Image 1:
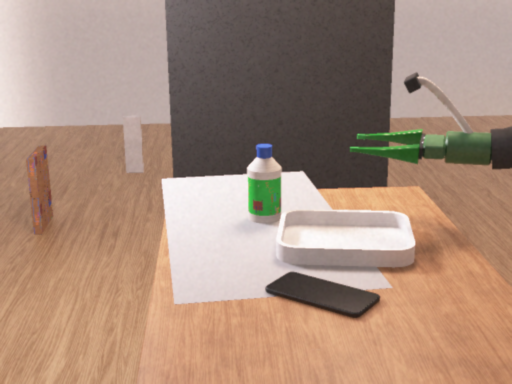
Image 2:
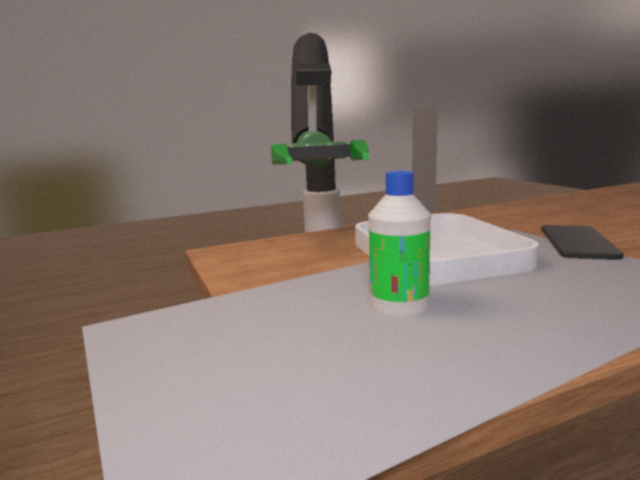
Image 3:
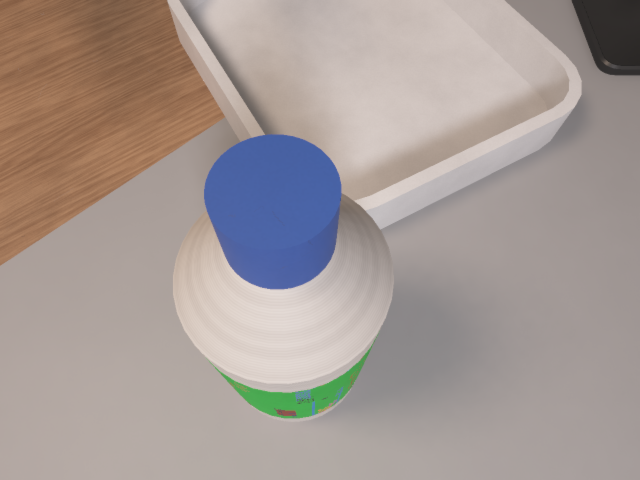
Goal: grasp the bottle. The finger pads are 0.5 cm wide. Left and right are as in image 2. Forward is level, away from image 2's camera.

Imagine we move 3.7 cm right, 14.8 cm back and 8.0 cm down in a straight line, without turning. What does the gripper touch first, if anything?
The bottle
